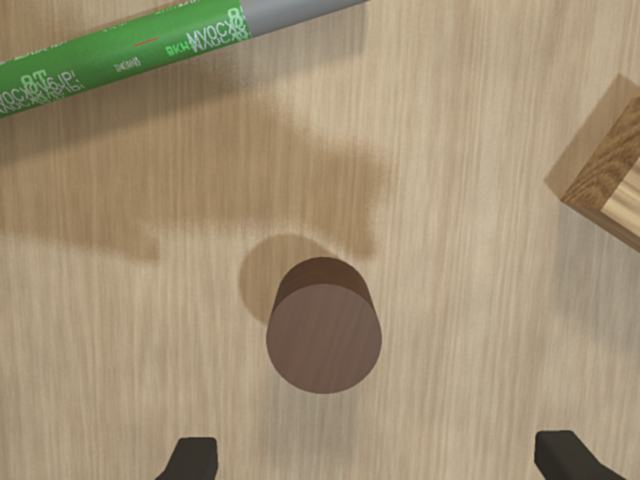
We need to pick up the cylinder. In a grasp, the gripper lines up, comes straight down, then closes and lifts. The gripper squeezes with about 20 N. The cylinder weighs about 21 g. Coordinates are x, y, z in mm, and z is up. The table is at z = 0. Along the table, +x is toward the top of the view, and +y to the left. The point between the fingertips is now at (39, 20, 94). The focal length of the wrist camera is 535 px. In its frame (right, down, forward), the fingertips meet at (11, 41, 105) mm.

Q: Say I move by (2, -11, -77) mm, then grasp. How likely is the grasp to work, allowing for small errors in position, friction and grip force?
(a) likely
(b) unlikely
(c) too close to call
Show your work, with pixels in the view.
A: Open fingertips: (292, 316) and (476, 313)
Their height above the table: 17 mm
Way in: a finger hits the cylinder at (287, 347).
Answer: b
